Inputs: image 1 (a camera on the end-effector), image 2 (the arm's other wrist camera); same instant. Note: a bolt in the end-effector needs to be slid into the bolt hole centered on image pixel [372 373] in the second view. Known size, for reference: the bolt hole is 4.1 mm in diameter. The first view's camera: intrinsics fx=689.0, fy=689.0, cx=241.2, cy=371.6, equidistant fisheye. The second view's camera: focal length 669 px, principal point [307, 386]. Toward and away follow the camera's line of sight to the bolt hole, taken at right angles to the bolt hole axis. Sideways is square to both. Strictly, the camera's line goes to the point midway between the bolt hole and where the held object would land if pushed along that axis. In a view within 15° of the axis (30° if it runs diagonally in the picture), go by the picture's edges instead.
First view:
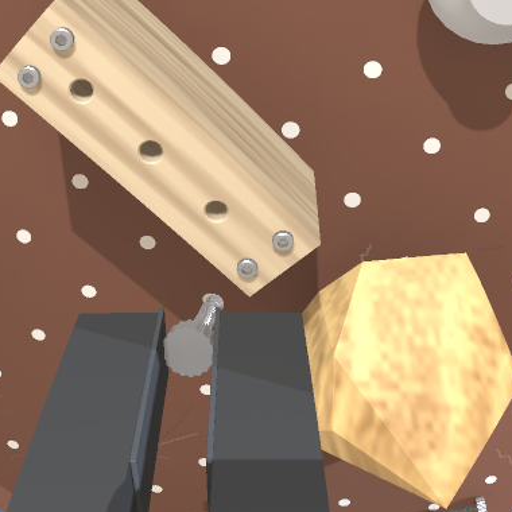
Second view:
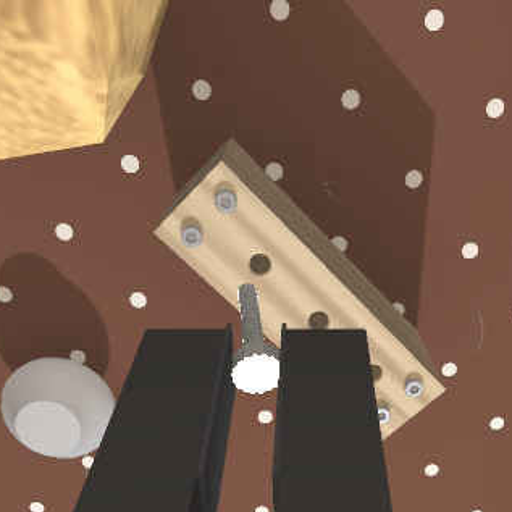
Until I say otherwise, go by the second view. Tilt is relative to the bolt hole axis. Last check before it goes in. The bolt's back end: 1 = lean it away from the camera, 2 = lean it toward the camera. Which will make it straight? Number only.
2

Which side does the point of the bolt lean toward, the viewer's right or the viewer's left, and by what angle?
The viewer's left, 3°

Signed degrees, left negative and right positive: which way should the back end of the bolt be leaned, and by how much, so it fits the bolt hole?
-3°

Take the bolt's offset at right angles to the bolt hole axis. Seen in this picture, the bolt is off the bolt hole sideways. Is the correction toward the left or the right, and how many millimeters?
Toward the right, 20.0 mm

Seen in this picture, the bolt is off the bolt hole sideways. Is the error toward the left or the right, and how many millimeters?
Toward the left, 20.0 mm

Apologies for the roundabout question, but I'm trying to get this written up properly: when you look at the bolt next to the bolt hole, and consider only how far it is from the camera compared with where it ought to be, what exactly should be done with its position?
Move it farther from the camera

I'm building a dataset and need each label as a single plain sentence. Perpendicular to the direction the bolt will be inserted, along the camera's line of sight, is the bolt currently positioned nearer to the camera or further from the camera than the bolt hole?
It is positioned nearer to the camera.

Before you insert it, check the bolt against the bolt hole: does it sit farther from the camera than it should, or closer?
Closer
